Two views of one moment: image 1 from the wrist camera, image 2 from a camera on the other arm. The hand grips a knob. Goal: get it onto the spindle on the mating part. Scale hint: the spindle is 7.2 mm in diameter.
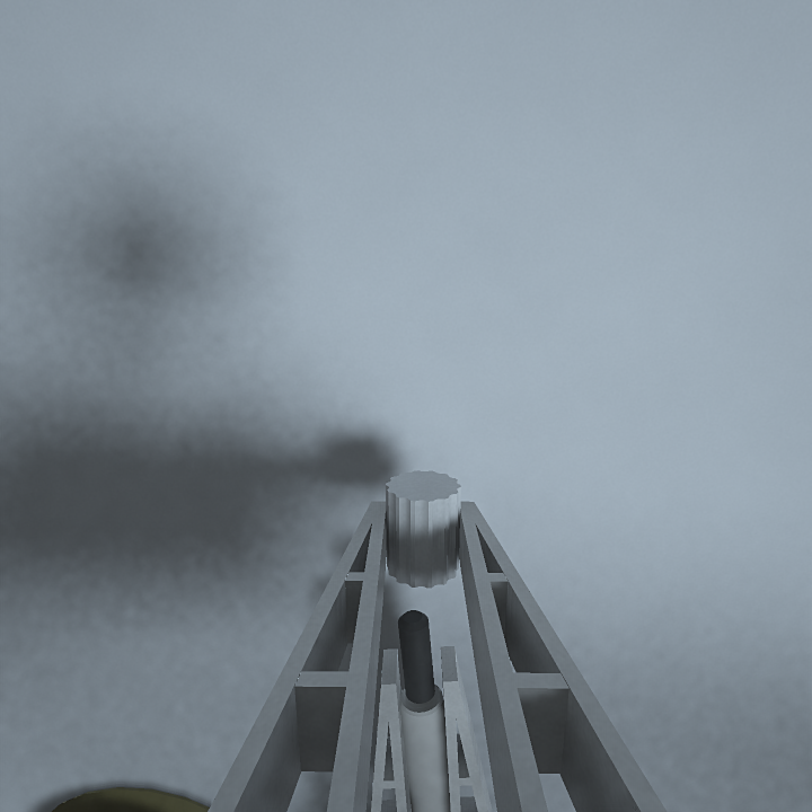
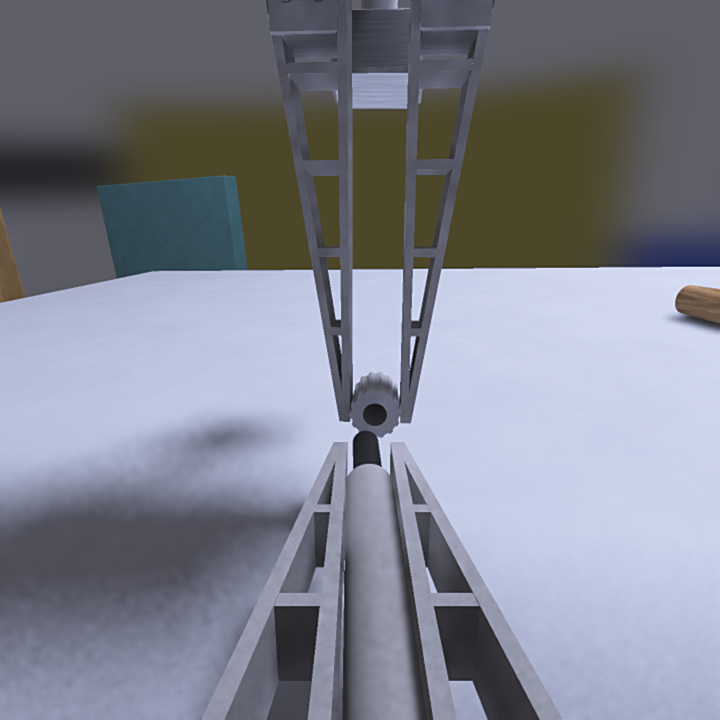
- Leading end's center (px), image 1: [422, 566]
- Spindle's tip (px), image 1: [412, 616]
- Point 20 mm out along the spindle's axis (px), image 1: [404, 539]
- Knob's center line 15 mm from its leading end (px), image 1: [423, 505]
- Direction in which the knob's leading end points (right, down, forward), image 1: [0.00, 0.96, 0.28]
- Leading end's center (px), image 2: [374, 414]
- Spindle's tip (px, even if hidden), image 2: [365, 440]
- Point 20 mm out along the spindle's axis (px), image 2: [363, 412]
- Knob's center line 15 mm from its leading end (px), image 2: [376, 397]
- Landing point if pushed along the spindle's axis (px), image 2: [377, 434]
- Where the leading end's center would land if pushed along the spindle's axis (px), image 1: [427, 620]
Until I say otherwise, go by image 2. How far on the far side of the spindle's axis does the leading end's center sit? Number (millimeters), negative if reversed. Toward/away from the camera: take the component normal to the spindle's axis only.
-1
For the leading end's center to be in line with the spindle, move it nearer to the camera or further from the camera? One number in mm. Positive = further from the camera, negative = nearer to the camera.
1
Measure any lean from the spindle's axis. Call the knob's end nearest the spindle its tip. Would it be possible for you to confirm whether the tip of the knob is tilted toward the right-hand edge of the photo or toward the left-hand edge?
It is tilted toward the left-hand edge.
